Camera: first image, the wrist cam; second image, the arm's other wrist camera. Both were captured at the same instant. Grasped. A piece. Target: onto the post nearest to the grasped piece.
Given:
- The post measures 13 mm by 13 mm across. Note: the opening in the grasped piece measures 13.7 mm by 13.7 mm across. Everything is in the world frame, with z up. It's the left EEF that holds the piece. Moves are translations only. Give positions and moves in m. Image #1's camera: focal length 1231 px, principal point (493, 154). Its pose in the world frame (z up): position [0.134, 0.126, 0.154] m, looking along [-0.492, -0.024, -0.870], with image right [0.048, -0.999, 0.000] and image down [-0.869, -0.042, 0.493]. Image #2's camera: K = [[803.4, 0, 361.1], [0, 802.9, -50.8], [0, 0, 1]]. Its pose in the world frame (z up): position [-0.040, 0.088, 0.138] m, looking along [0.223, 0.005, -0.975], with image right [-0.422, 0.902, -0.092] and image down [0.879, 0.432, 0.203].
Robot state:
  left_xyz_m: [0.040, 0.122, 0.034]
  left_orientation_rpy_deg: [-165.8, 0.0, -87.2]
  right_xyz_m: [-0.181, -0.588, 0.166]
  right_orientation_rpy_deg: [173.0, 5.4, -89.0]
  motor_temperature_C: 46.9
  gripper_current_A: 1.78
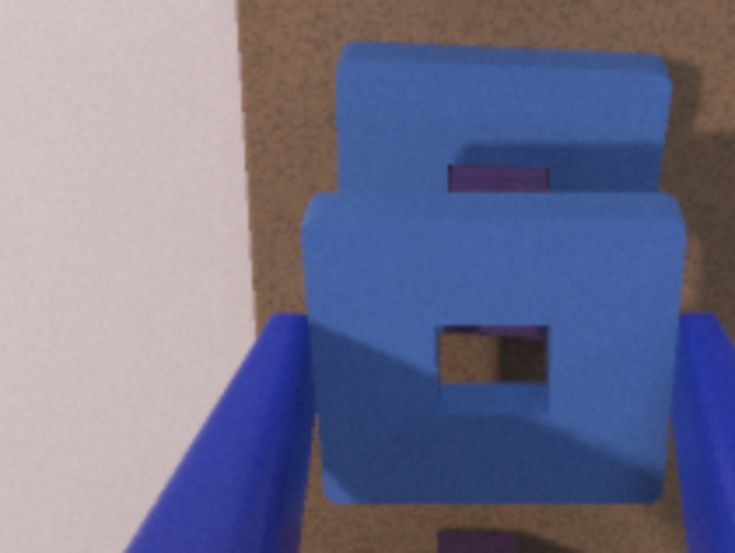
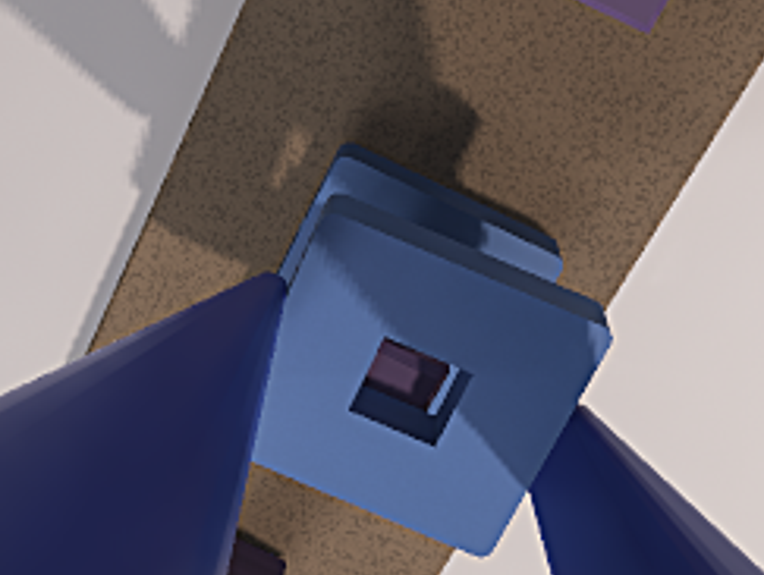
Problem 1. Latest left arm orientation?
[-165.8, 0.0, -87.2]
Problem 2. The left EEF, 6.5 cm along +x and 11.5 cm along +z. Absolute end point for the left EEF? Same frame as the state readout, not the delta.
[0.105, 0.122, 0.149]
